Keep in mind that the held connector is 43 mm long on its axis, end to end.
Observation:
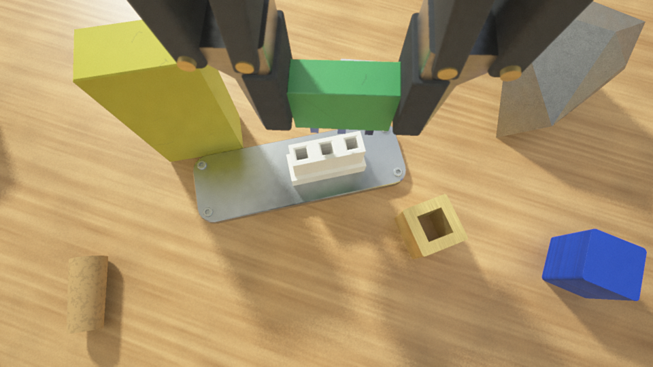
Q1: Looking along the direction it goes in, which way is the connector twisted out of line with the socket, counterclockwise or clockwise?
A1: It's twisted 16° clockwise out of line.

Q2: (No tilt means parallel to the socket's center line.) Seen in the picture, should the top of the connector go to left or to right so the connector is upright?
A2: right

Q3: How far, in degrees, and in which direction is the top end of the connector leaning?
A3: 2° to the left

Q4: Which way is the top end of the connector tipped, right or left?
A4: It's tipped left.

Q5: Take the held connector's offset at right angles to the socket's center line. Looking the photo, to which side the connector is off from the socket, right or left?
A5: Right

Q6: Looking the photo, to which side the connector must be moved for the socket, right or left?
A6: Left

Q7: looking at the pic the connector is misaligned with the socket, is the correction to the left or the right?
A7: to the left

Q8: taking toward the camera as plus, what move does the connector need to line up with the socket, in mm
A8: +6.0 mm
